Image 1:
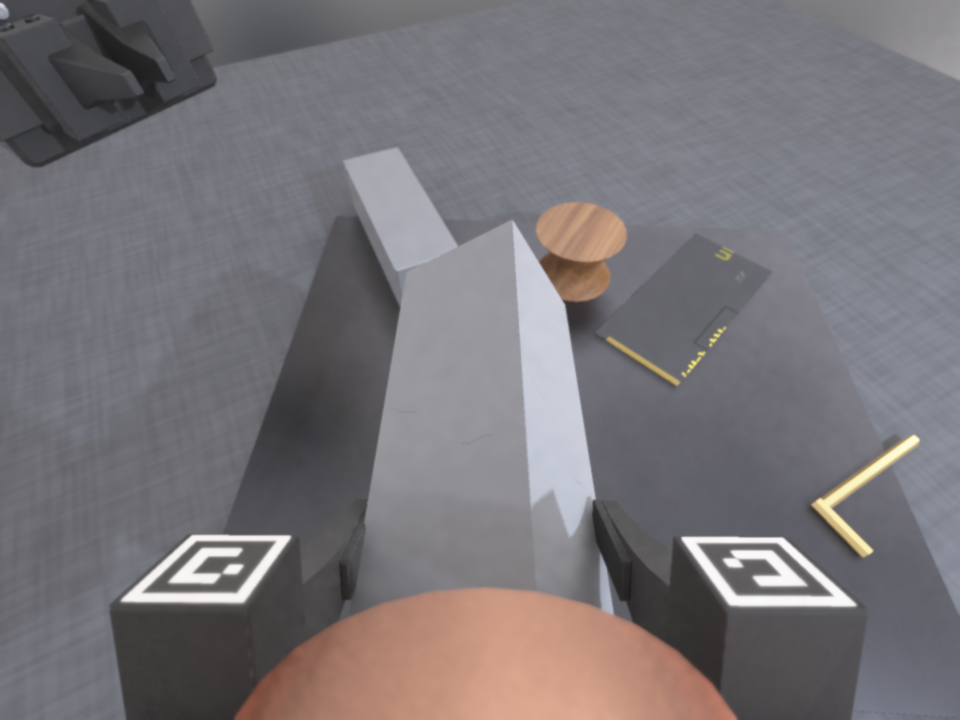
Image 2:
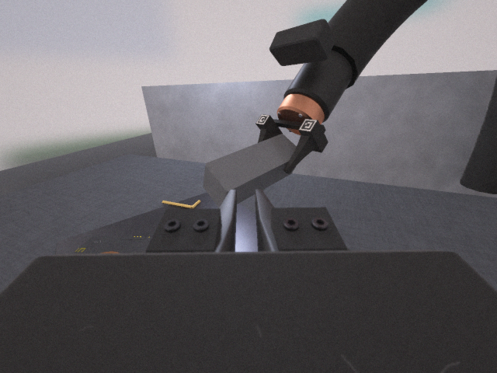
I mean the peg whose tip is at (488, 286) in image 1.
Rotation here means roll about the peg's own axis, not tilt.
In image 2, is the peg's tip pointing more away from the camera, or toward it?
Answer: toward
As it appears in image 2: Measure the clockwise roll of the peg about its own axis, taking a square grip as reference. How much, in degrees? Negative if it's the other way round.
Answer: 30
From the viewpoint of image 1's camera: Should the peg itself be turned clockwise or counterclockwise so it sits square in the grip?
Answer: clockwise
